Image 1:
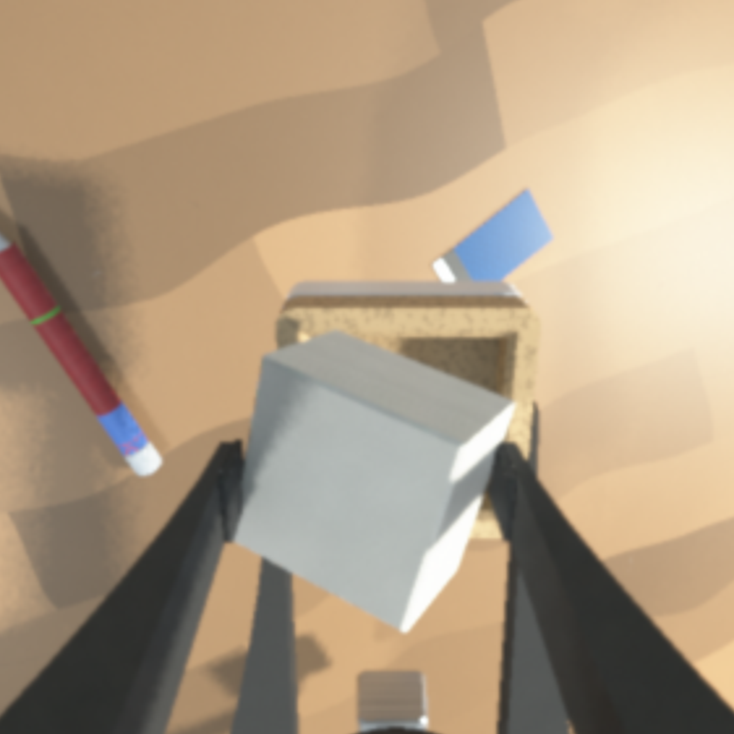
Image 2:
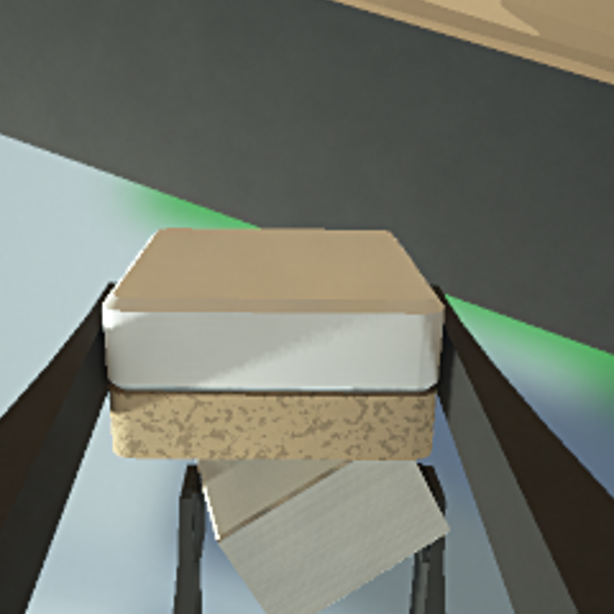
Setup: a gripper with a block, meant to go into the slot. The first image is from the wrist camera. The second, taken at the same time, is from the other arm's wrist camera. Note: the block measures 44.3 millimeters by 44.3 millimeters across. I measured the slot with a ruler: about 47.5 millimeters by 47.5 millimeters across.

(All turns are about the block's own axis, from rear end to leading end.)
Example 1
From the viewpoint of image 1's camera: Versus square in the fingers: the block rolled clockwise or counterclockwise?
Clockwise
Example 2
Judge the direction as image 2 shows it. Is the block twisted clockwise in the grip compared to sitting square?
No
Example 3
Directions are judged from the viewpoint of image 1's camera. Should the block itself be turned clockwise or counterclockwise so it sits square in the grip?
Counterclockwise
